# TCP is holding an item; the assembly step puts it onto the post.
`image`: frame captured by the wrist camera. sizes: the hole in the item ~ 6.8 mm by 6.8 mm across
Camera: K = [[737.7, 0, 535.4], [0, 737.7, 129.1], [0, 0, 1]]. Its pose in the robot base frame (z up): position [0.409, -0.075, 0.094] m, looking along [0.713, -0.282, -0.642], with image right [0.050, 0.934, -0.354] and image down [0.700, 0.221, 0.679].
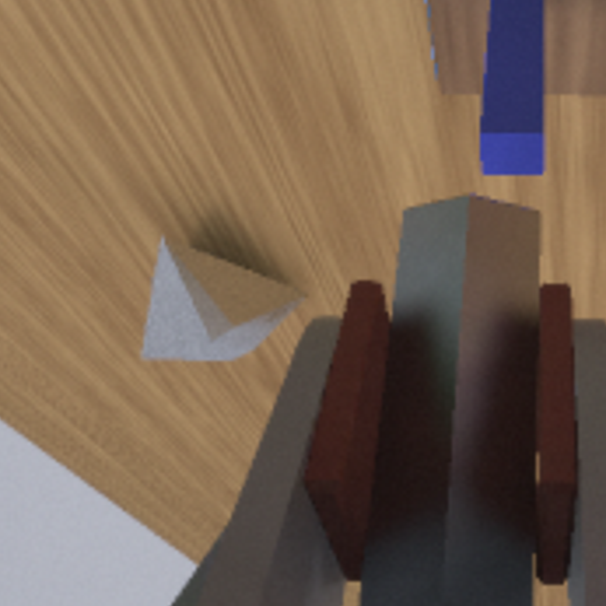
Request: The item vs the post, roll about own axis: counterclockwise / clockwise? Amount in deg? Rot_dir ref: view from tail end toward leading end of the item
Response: 0 degrees
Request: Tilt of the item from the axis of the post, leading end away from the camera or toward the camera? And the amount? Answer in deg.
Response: Toward, 15 degrees
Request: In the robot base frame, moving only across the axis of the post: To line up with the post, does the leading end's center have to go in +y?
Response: Yes
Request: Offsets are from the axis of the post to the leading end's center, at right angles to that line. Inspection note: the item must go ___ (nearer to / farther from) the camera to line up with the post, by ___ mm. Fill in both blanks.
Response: Farther from, 1 mm
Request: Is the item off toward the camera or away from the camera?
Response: toward the camera
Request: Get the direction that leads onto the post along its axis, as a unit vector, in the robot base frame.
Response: [-0.02, -0.35, -0.94]
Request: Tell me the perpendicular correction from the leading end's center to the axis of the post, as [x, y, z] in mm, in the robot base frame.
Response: [1.7, 2.7, -1.0]
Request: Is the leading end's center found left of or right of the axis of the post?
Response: Left
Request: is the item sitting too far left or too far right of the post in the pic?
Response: too far left
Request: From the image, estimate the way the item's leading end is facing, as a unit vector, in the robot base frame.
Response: [-0.27, -0.31, -0.91]
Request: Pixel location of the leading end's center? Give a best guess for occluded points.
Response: (475, 222)
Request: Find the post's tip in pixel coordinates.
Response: (512, 155)
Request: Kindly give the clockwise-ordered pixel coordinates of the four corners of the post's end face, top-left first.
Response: (478, 132), (544, 133), (543, 175), (481, 175)
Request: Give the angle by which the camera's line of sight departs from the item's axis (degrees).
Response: 69 degrees
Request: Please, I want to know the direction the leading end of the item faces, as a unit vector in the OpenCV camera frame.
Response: [0.02, -0.88, 0.48]
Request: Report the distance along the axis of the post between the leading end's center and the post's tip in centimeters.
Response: 0.9 cm
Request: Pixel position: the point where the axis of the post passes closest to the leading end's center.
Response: (509, 232)
